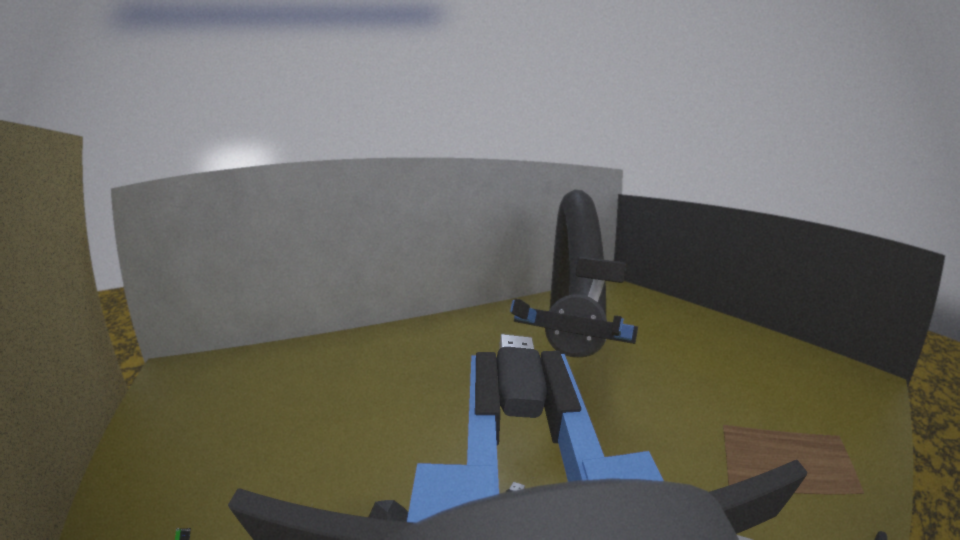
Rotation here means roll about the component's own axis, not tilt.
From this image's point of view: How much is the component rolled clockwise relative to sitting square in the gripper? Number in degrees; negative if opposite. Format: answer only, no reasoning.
7
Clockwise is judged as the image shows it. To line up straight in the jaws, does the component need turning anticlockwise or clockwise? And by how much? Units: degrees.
7° anticlockwise
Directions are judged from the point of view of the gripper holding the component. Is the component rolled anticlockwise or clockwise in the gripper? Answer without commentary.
Clockwise
